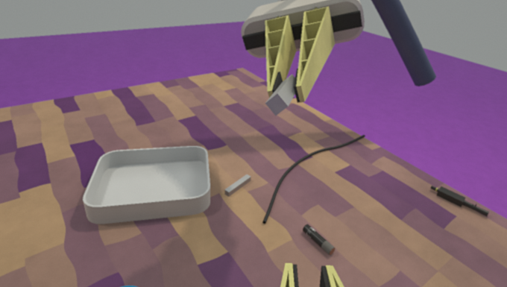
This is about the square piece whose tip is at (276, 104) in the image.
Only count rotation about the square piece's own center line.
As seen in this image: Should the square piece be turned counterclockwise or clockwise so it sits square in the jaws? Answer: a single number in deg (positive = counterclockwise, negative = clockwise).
-28.6
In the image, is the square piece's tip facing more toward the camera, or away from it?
toward
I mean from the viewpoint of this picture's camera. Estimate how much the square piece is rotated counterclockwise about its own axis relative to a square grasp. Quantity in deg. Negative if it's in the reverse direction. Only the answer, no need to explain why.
+28.6
